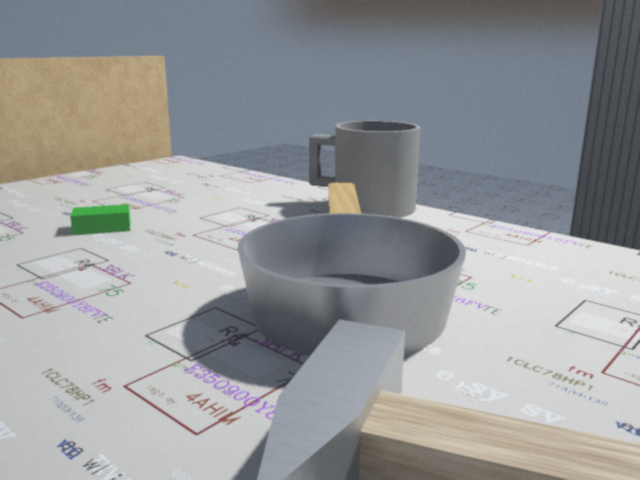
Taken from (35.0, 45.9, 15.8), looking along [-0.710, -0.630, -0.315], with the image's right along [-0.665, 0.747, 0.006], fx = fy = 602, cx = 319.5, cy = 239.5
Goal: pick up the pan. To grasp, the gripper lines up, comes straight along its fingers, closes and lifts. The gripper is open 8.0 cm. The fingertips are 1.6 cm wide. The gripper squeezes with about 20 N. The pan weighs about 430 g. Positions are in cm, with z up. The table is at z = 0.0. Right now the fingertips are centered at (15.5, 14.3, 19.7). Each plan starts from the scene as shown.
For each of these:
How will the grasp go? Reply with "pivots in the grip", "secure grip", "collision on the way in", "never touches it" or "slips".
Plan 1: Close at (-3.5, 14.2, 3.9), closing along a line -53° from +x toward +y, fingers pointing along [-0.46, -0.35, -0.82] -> pivots in the grip
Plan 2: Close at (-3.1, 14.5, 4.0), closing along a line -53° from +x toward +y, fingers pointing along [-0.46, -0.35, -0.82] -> pivots in the grip
